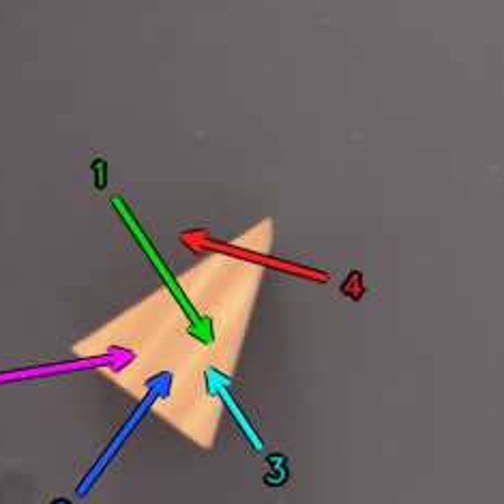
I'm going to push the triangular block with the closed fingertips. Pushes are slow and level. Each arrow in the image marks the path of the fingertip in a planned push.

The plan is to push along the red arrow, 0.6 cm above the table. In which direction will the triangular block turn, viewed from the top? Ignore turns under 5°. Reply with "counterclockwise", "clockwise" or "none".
counterclockwise

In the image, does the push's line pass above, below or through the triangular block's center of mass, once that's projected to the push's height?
Above it

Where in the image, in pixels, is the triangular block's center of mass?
(186, 342)

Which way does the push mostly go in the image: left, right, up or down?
left

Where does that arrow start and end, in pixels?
From (324, 277) to (185, 237)
